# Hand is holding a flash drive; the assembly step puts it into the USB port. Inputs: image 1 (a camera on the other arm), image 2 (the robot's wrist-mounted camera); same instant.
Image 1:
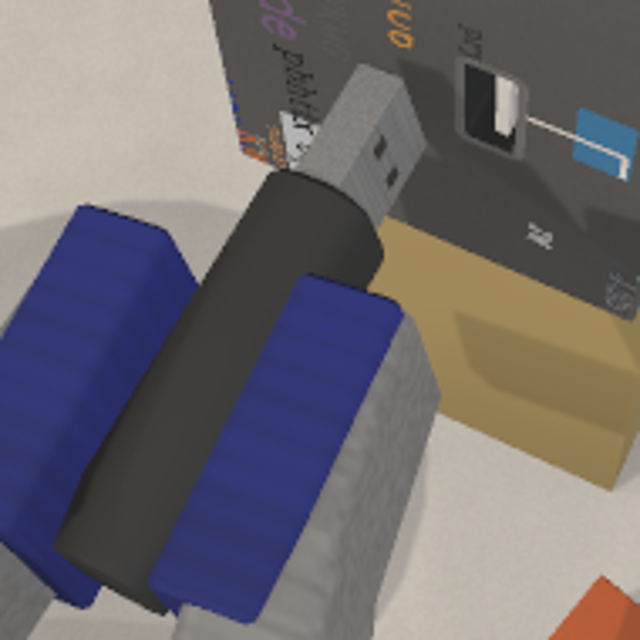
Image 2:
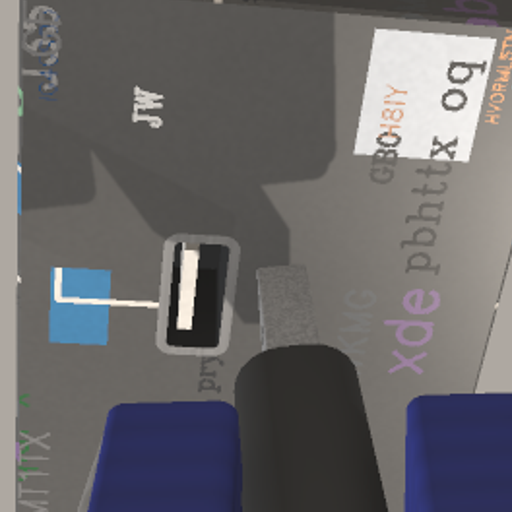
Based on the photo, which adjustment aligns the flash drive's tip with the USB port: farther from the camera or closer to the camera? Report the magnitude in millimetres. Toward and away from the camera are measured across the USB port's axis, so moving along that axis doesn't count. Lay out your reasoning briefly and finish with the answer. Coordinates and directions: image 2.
Image 2: leading end at (283, 317), USB port at (197, 296)
Image 1: leading end at (395, 103), USB port at (490, 109)
Let g be the gap along the axis, d the offset away from image 2's camera, and s the offset to the right in image 2
s ≈ 8.1 mm
In image 2 it looks 1.8 mm out along the axis: 0.65 g + 0.76 d - 0.05 s = 1.8
In image 1 it looks 3.6 mm out along the axis: 0.88 g - 0.44 d + 0.16 s = 3.6
Solving: g = 2.9 mm, d = 0.5 mm
Answer: Closer, 0.5 mm
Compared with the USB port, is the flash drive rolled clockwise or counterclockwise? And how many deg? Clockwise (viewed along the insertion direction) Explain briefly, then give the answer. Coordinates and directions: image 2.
Across its leading end, its midline runs from (259, 320) to (307, 315)
Matched to the USB port, that would run from (260, 317) to (307, 318)
So it's rolled about 9° counterclockwise
Answer: Counterclockwise, 9°
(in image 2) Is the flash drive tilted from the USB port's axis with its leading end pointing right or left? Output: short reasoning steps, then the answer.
Leading end at (283, 317)
20 mm back along its center line: (307, 483)
If it were straight, that would be at (296, 496)
The difference has a component of 10.7 px right
At about 13.06 px/mm, that's 10.7 / 13.06 = 0.8 mm
Its back end leans asin(0.8 / 20) = 2° that way, so its leading end points left
Answer: Left
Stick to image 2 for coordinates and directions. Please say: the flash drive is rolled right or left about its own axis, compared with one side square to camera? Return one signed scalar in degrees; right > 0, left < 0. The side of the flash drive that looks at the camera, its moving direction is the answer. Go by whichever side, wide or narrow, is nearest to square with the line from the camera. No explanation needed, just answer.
+4
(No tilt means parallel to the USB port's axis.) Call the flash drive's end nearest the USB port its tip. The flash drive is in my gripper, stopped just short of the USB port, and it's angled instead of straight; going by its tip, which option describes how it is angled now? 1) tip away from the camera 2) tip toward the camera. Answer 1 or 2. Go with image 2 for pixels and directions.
1
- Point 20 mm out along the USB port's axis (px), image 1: (389, 293)
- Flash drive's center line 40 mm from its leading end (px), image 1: (161, 494)
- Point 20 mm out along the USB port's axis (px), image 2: (191, 467)
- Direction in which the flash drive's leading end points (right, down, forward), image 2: [-0.11, -0.39, 0.91]
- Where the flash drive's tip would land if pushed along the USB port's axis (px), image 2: (282, 297)
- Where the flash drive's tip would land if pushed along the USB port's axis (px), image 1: (409, 79)
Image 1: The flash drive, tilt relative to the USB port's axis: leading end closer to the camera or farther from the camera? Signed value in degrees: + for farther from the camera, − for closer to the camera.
-4
